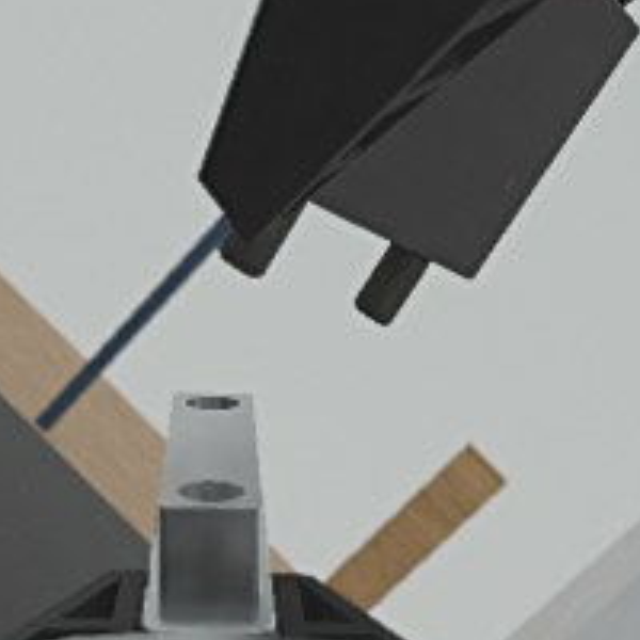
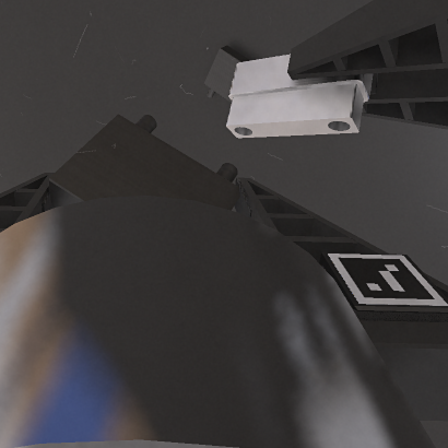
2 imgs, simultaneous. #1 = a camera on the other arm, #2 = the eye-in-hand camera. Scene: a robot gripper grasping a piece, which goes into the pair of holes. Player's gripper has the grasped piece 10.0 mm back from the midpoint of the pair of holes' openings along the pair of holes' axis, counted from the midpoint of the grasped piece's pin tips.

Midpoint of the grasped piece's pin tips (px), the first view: (309, 294)
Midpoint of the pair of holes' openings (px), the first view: (211, 442)
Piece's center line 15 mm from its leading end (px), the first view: (381, 178)
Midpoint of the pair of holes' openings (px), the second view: (287, 128)
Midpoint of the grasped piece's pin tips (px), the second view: (189, 144)
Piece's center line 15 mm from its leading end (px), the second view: (167, 171)
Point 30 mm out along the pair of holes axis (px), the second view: (269, 219)
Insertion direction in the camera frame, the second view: [0.26, -0.92, 0.28]
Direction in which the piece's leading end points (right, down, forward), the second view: [0.51, -0.61, 0.61]
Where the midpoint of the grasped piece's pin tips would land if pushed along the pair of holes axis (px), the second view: (196, 117)
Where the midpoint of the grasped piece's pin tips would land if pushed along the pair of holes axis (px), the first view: (305, 378)
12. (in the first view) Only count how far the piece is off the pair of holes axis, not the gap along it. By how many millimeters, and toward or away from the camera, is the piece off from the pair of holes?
27.8 mm away from the camera.
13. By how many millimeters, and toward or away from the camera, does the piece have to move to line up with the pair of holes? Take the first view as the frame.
27.8 mm toward the camera.
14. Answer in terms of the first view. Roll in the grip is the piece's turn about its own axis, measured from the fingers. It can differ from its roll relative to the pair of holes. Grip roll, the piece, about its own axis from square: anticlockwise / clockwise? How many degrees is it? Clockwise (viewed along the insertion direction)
13° clockwise
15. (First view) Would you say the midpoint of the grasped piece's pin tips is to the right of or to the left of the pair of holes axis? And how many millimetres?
10.0 mm right
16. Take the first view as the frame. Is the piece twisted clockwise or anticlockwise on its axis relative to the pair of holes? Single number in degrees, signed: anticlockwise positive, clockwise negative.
-40
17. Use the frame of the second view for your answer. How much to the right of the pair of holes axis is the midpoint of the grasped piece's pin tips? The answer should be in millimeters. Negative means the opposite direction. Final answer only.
-29.1
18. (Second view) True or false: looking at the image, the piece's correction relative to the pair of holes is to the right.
True
